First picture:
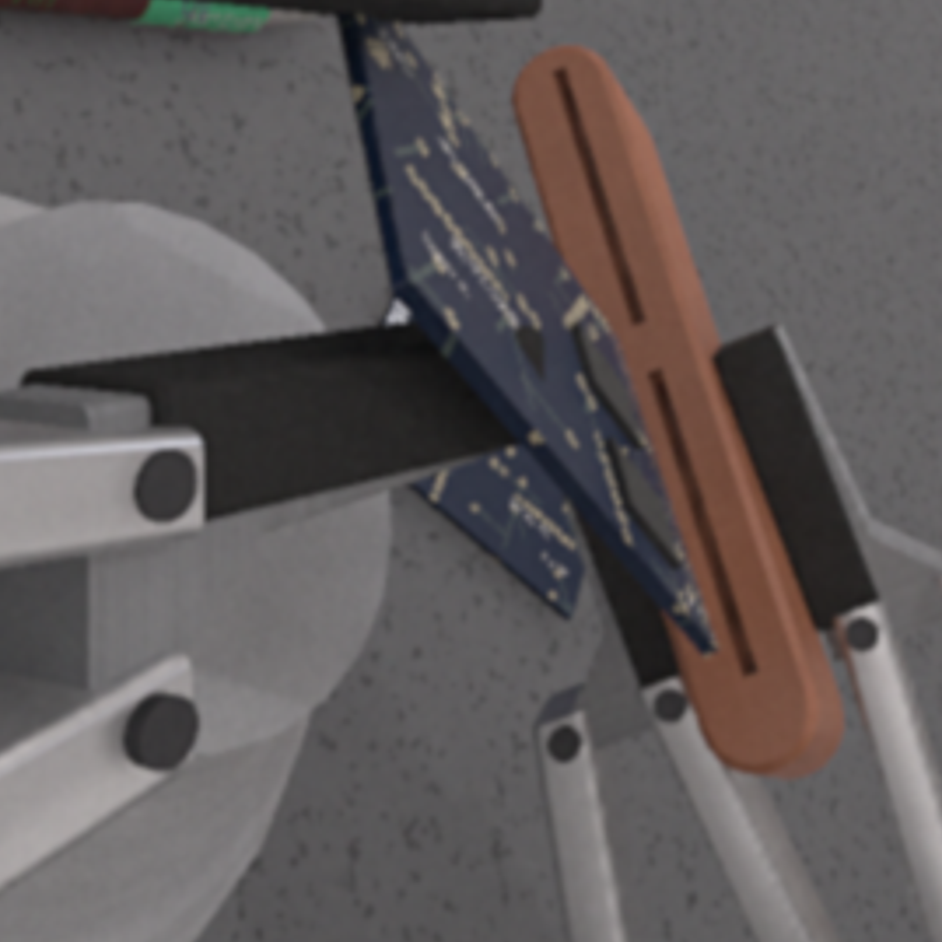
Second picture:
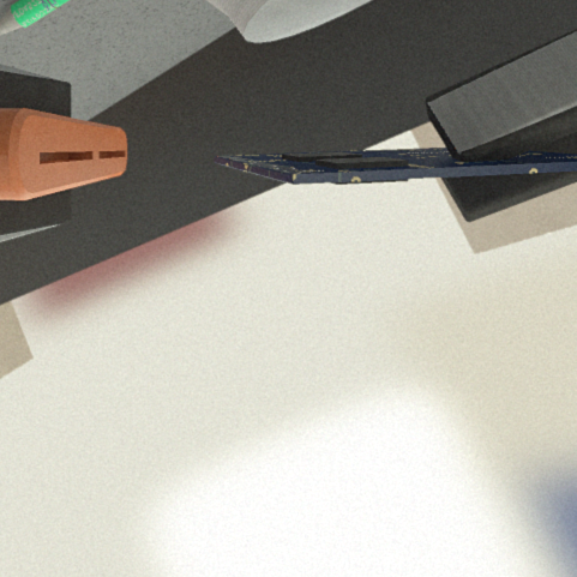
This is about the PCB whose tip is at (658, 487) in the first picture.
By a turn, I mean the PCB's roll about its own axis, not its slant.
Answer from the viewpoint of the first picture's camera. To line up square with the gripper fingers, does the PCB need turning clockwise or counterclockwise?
Clockwise
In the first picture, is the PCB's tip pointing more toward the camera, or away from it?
Away
